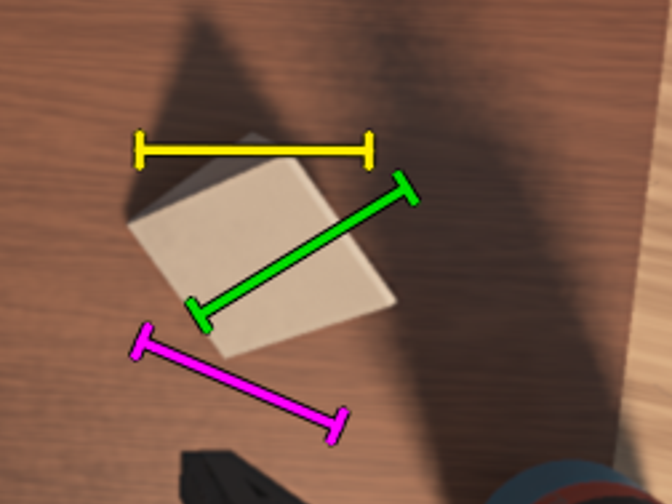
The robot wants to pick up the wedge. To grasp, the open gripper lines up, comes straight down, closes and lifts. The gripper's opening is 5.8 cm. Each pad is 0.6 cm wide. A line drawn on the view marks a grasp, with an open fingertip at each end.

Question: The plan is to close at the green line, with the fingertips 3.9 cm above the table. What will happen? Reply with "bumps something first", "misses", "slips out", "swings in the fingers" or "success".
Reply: misses
